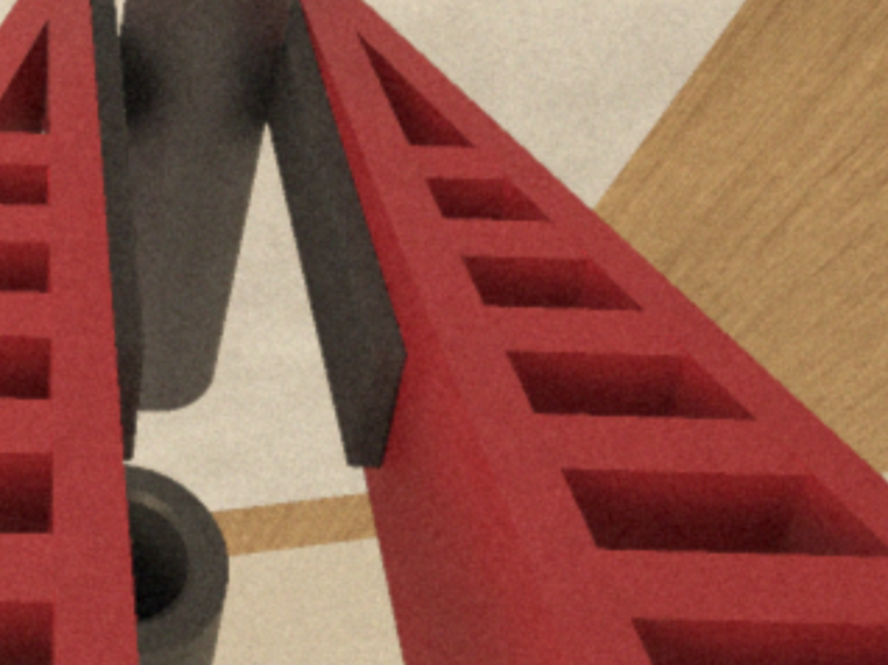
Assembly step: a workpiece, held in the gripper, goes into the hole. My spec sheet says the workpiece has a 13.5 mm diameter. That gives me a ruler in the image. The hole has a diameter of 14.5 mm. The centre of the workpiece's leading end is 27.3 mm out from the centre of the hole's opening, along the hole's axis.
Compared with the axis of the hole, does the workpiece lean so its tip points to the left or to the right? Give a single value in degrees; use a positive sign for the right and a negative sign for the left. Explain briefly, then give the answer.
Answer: Tip at [144, 369]
30 mm back along its center line: [185, 126]
If it were straight, that would be at [171, 136]
The difference has a component of 13.1 px to the right
At about 11.62 px/mm, that's 13.1 / 11.62 = 1.1 mm
Its rear end leans asin(1.1 / 30) = 2° that way, so its tip points to the left
So: -2

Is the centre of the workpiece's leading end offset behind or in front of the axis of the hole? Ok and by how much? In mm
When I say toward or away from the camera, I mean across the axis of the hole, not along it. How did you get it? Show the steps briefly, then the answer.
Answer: Tip at [144, 369], hole at [122, 553]
Gap along the axis ≈ 27.3 mm
Pushed straight in, it lands at [125, 536]
Its miss has a component of 17.5 px away from the viewer
Scale that way ≈ 8.33 px/mm
Offset = 17.5 / 8.33 = 2.1 mm
So: Behind, 2.1 mm

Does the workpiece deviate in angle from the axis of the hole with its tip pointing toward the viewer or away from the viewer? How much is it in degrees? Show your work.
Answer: Tip at [144, 369]
30 mm back along its center line: [185, 126]
If it were straight, that would be at [171, 136]
The difference has a component of 12.4 px away from the viewer
At about 7.55 px/mm, that's 12.4 / 7.55 = 1.6 mm
Its rear end leans asin(1.6 / 30) = 3° that way, so its tip points toward the viewer
So: Toward, 3 degrees

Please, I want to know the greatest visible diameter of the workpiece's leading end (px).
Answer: 105 px

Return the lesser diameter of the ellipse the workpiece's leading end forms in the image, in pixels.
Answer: 78 px

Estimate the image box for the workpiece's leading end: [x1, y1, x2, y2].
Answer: [92, 330, 196, 410]

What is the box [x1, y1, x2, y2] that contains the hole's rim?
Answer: [55, 494, 189, 617]

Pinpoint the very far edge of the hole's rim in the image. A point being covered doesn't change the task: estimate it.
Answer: [128, 495]

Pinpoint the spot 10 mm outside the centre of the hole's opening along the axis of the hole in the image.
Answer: [128, 496]
